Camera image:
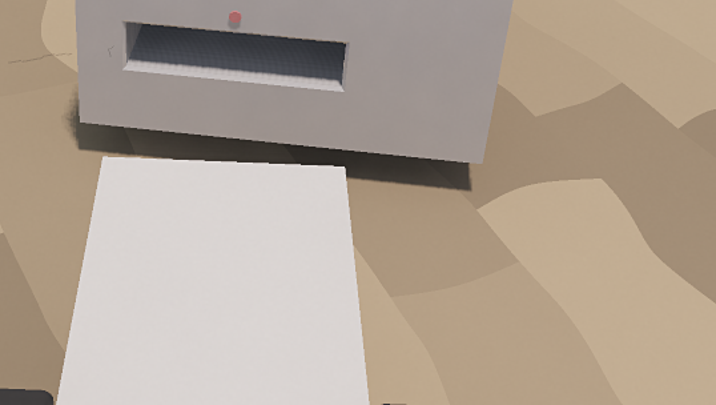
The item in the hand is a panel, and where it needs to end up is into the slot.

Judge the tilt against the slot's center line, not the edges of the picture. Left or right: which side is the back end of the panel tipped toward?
Right
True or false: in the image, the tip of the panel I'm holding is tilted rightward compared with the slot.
False
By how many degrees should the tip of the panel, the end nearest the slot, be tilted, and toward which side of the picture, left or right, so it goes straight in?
6° to the right
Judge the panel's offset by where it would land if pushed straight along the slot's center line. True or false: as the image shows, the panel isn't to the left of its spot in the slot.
True
